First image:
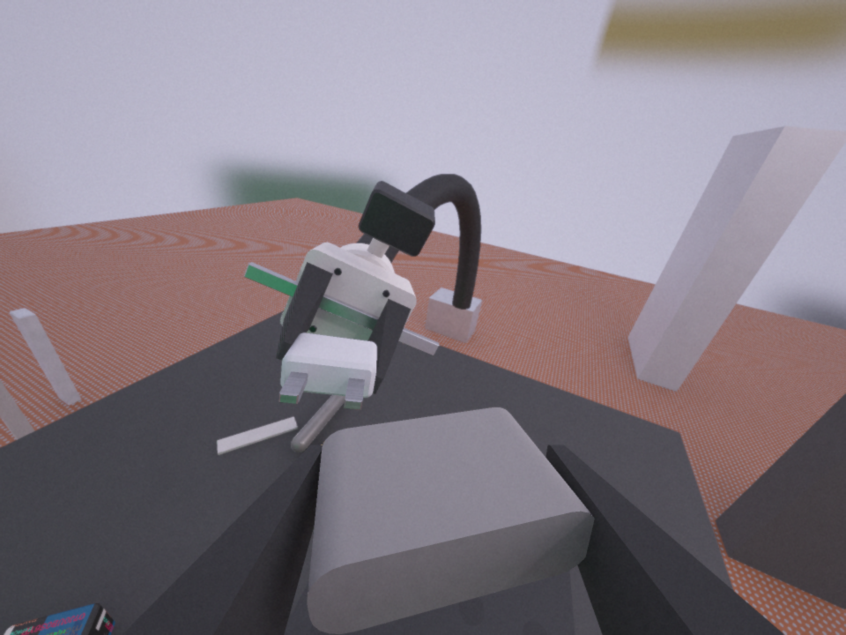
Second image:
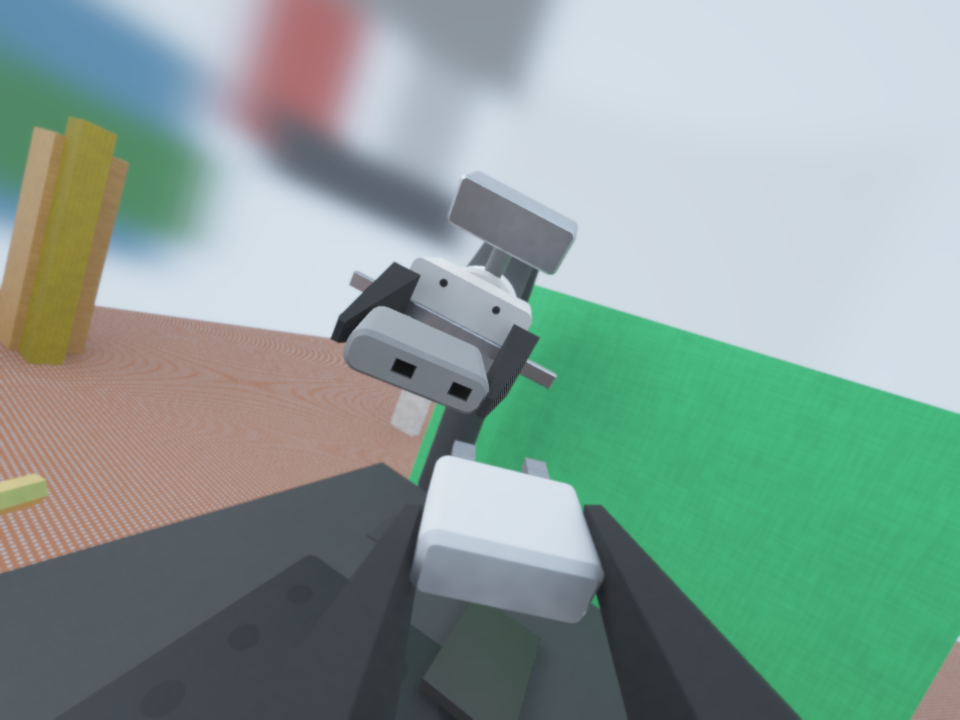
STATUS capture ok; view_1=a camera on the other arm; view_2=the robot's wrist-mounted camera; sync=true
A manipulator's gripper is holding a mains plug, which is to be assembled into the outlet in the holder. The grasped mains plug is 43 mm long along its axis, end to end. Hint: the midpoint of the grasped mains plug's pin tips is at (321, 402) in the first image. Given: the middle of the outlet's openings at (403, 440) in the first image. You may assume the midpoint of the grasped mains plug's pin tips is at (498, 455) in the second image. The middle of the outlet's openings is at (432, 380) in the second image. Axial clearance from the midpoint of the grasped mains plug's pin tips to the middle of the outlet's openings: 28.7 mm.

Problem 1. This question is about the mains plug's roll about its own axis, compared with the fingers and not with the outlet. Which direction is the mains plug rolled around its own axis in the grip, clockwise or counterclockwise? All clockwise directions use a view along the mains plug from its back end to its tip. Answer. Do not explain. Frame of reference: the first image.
clockwise

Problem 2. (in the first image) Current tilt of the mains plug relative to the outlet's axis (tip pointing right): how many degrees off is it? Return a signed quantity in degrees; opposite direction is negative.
-6

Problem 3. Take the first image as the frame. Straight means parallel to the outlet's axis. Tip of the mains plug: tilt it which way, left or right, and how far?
6° to the right
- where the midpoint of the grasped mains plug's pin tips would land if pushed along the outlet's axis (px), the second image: (489, 409)
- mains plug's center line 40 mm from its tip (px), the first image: (336, 353)
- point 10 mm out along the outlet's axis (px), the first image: (398, 419)

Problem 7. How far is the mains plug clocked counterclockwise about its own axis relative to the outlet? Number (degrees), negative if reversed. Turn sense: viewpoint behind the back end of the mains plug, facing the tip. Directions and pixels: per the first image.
11

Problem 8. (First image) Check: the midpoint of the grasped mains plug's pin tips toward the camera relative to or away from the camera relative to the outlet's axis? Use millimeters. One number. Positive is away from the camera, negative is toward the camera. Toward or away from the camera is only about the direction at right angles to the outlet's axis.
2.7

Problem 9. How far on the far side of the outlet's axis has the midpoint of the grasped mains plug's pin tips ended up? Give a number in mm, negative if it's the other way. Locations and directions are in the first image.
2.7
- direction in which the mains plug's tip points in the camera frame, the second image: [0.01, -0.32, 0.95]
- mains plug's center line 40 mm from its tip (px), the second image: (505, 571)
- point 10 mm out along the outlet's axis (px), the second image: (430, 392)

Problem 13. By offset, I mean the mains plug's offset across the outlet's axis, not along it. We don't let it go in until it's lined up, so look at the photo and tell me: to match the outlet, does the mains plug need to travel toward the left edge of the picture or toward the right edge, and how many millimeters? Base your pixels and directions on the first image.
Toward the right edge, 24.3 mm

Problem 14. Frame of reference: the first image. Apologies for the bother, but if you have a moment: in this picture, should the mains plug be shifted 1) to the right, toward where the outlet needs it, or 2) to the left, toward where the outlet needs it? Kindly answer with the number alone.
1
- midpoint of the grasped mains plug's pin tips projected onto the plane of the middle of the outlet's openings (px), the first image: (313, 462)

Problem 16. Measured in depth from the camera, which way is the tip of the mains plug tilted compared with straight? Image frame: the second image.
Away from the camera
